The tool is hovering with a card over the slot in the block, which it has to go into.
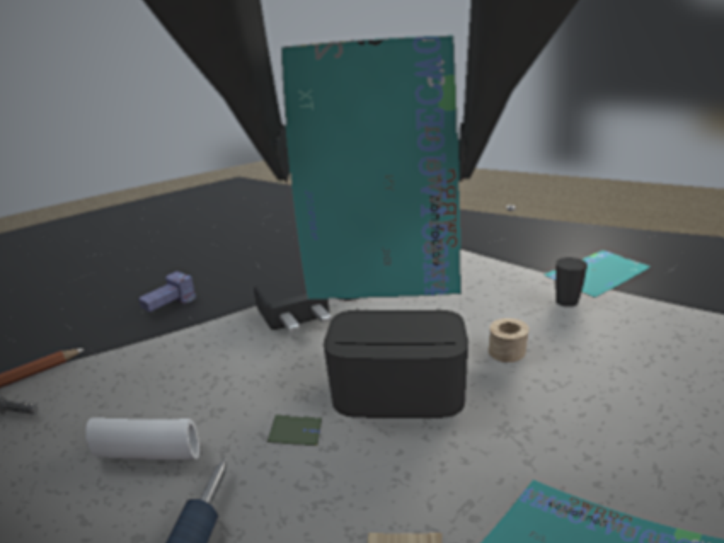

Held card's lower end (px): [383, 297]
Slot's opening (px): [394, 344]
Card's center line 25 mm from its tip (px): [377, 230]
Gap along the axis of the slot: 40.5 mm
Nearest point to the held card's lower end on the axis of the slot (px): [391, 263]
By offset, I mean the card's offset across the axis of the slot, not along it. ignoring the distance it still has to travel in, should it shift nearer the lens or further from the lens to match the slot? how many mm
further from the lens, 29.6 mm
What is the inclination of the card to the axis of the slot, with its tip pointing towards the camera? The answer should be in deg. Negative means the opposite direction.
-1.1
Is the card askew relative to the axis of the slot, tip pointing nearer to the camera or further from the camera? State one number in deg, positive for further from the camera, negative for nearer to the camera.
1.1
